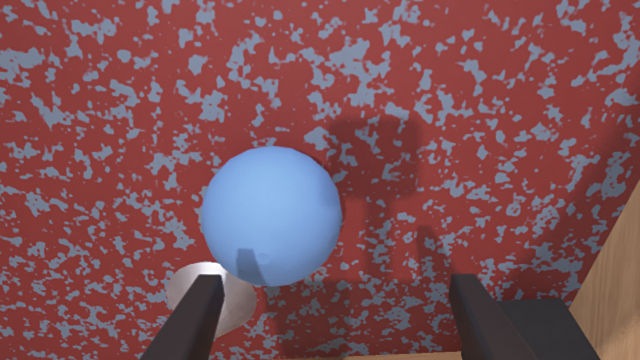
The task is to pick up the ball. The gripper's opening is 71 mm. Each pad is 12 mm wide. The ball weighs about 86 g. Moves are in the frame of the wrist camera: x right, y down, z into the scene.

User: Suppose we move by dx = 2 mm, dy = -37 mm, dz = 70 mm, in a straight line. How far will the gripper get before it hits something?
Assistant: About 42 mm

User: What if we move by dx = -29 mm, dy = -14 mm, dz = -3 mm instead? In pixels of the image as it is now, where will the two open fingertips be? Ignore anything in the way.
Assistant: (126, 241) and (356, 240)

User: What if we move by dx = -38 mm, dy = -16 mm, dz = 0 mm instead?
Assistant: (102, 235) and (327, 234)

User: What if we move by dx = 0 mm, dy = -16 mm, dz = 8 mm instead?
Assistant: (228, 231) and (442, 230)

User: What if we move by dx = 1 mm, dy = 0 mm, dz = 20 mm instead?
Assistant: (236, 272) and (435, 272)

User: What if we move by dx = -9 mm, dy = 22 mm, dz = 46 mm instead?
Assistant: (225, 312) and (396, 312)

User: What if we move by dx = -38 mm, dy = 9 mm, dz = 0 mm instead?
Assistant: (104, 314) and (329, 314)

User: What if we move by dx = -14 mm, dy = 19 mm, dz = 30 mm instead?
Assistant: (204, 317) and (390, 317)

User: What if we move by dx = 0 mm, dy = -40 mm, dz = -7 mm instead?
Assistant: (218, 159) and (456, 156)
